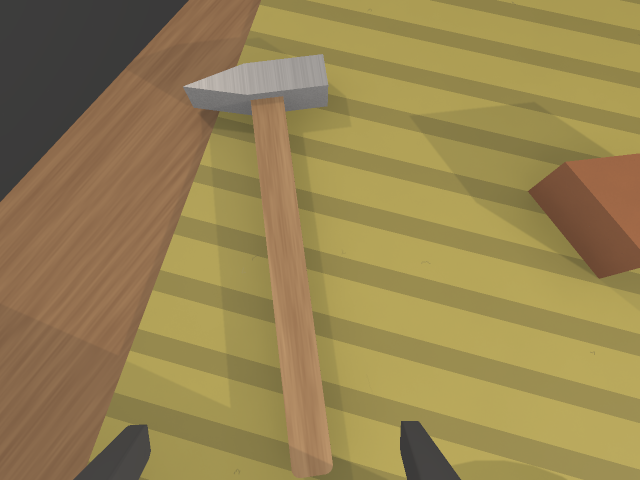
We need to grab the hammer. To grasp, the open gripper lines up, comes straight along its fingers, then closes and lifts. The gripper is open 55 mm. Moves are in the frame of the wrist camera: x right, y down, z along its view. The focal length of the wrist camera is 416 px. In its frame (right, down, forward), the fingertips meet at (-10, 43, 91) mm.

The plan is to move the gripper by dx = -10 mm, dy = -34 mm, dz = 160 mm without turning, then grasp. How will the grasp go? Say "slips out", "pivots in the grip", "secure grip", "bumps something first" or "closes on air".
pivots in the grip
